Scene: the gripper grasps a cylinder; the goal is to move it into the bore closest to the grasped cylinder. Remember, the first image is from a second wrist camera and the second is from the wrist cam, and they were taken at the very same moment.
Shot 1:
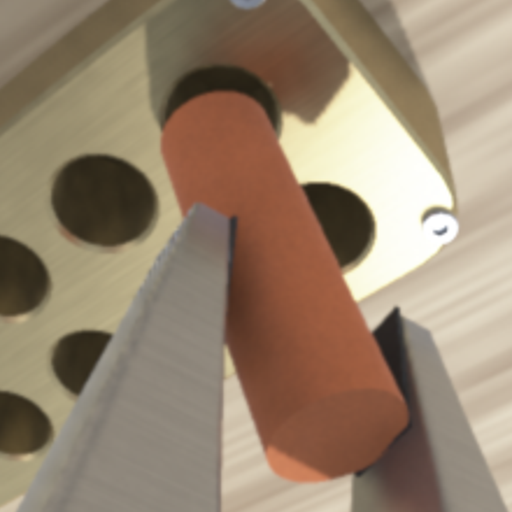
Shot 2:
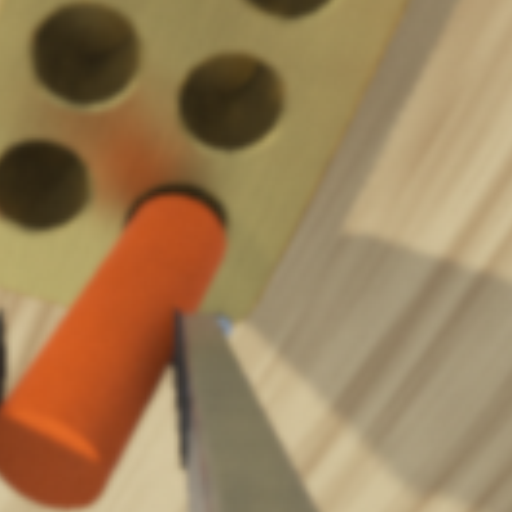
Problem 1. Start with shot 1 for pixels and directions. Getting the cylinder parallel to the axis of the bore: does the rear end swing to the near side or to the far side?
near side

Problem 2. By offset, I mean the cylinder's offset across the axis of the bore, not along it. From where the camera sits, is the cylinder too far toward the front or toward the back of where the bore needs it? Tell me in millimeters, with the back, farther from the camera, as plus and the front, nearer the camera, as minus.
+0.8 mm

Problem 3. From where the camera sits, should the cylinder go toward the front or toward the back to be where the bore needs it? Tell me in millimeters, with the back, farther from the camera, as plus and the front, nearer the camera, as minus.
-0.8 mm

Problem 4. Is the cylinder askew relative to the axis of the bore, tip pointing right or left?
left

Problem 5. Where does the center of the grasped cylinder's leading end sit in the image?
[215, 138]

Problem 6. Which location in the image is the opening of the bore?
[220, 120]

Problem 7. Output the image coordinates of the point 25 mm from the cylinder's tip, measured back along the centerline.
[264, 257]

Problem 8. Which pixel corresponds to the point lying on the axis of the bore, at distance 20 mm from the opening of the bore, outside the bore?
[207, 191]

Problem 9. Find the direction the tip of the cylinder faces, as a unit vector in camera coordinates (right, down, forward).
[-0.31, -0.67, 0.67]

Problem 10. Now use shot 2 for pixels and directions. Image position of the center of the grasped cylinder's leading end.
[178, 238]

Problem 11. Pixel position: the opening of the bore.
[176, 230]

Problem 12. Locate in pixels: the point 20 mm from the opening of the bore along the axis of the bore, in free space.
[185, 297]

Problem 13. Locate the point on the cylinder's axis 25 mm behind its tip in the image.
[125, 327]

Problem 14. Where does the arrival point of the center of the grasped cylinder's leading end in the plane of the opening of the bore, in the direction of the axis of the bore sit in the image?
[177, 226]

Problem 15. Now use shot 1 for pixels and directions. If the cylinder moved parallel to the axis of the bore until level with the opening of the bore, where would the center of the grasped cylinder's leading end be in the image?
[217, 124]
